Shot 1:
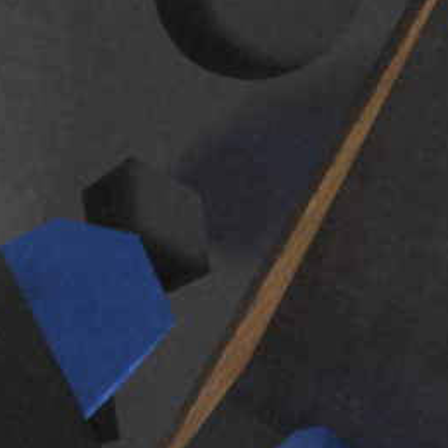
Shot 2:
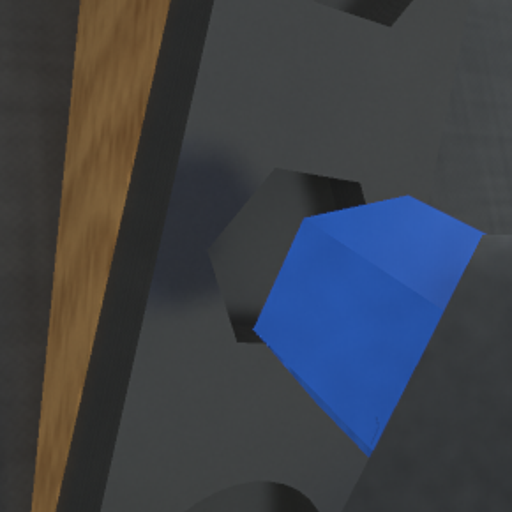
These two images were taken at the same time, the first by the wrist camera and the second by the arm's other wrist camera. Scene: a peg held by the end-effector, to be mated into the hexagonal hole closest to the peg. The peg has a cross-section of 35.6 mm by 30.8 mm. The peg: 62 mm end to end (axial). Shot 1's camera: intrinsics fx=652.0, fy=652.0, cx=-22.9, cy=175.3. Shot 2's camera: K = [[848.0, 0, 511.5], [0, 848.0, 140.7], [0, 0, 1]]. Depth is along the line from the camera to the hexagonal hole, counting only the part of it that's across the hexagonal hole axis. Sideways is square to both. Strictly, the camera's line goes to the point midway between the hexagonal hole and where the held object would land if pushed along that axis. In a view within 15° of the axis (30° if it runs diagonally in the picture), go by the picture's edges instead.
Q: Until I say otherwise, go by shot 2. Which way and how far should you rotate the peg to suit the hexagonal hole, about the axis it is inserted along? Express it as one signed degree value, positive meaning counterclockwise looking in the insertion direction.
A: -20.0°
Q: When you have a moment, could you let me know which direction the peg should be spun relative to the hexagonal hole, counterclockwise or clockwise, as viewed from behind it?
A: Clockwise
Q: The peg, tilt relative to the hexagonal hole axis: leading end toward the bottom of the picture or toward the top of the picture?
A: up
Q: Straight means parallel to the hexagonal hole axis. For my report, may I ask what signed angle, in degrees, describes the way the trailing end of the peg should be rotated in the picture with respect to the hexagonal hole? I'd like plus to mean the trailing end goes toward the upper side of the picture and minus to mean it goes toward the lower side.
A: +7.3°
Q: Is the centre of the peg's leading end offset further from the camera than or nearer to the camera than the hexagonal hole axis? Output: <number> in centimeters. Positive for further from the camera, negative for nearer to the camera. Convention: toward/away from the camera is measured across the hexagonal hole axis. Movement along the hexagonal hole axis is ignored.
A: -0.6
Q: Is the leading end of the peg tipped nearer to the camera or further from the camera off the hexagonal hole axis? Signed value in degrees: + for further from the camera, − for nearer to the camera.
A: 1.4
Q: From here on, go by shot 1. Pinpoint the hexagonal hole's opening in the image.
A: [141, 230]
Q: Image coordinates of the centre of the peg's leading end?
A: [92, 296]
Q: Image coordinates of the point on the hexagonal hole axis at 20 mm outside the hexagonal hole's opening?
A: [97, 259]
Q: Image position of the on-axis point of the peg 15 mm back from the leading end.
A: [55, 323]
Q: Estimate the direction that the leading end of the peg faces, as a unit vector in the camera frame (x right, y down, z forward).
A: [0.60, -0.20, 0.77]
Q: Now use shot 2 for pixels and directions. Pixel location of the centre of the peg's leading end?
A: [362, 298]
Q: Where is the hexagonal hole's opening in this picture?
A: [301, 259]
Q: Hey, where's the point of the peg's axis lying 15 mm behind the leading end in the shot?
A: [410, 333]
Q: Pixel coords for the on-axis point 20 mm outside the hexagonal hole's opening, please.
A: [357, 282]
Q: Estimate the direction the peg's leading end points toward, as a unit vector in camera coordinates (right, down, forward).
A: [-0.60, -0.20, 0.77]
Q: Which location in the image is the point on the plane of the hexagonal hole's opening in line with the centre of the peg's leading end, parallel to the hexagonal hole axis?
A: [270, 257]
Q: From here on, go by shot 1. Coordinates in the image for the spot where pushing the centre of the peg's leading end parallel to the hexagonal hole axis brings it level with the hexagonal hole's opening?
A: [165, 243]
